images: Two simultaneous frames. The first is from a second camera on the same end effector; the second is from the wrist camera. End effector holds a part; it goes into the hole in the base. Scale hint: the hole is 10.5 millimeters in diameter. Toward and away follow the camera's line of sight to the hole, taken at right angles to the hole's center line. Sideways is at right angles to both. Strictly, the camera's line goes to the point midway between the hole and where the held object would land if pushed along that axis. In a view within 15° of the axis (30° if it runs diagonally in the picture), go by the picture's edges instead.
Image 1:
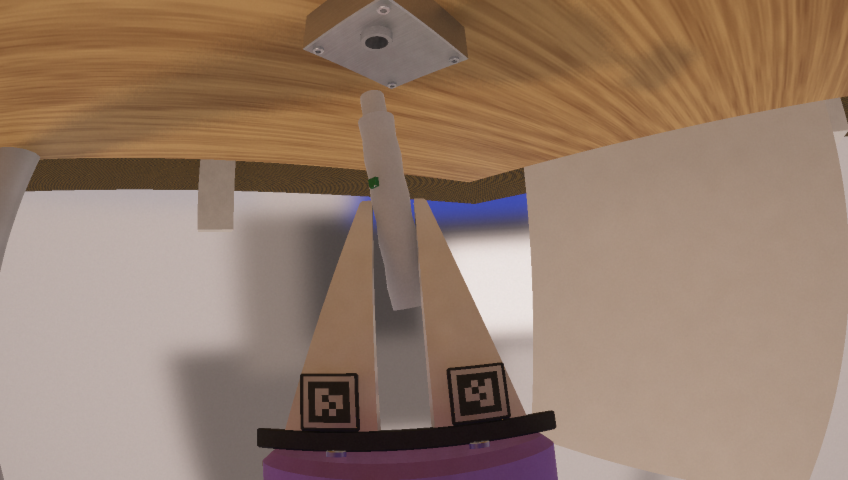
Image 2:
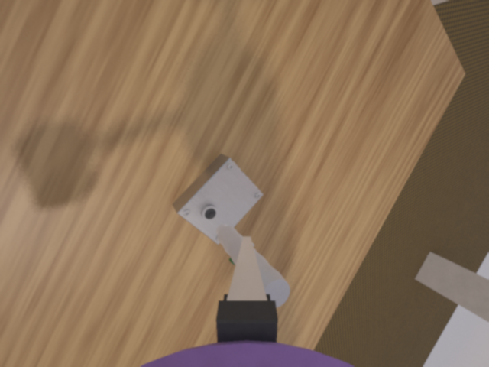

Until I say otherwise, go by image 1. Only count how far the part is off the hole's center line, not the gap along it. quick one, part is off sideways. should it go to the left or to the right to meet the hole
to the right
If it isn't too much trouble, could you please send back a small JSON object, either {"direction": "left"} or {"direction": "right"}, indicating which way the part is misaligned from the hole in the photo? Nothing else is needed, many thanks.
{"direction": "left"}
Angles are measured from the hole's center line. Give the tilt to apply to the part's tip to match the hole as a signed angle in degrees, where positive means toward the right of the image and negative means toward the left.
+8.0°
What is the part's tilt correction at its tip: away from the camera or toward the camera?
The tip needs 5.5° toward the camera.
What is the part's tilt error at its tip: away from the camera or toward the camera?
The tip is off by 5.5° away from the camera.
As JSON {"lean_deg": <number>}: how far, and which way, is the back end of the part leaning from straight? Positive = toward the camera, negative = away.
{"lean_deg": 5.5}
